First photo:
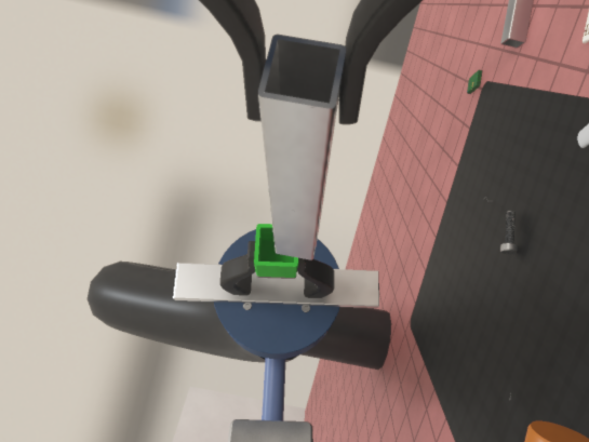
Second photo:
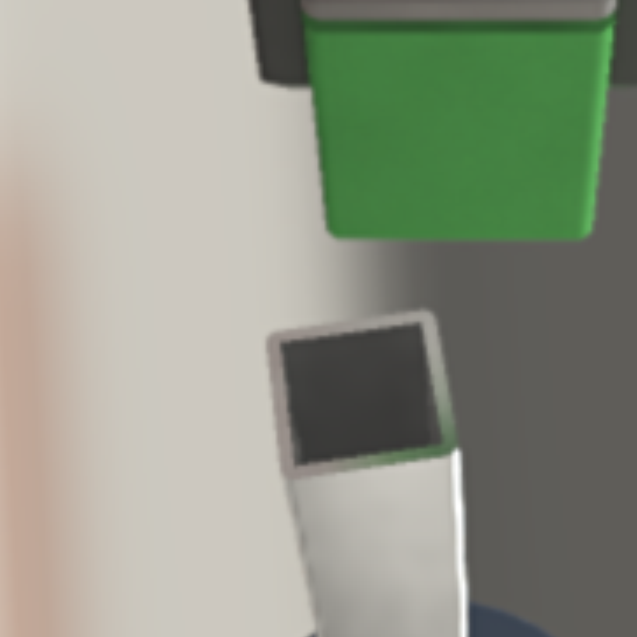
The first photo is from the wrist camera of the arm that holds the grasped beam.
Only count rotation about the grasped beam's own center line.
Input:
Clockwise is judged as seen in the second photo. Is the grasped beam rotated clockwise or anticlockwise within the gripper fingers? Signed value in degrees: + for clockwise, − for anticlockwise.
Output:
-9
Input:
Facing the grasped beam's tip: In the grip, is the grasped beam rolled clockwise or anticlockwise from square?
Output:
Anticlockwise
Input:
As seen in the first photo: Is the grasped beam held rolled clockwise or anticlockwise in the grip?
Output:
Clockwise
